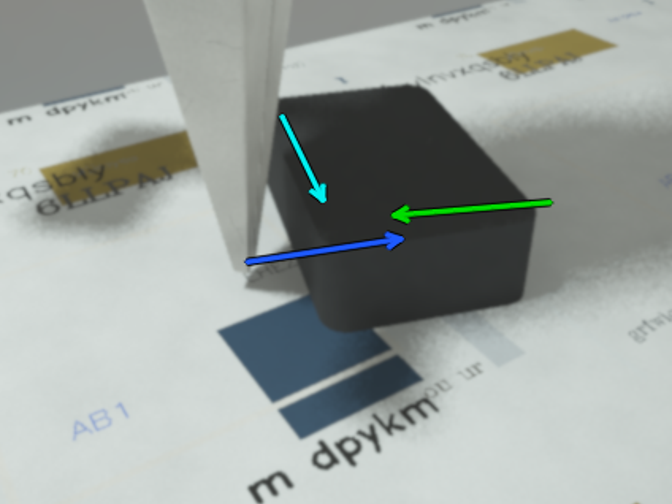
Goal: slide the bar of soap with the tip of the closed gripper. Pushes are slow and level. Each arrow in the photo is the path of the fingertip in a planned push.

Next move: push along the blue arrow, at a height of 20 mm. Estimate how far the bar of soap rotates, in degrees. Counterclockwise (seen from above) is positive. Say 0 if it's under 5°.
22

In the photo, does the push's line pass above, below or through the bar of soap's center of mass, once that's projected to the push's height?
Below it

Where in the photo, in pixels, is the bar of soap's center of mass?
(381, 190)

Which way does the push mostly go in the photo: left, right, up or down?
right
